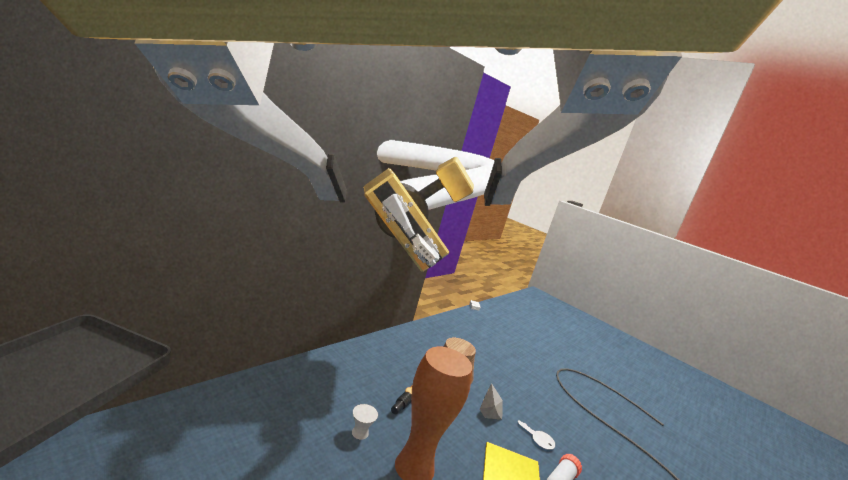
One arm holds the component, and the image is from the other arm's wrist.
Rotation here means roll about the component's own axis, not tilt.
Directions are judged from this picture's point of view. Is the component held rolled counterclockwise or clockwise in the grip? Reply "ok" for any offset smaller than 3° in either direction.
Counterclockwise
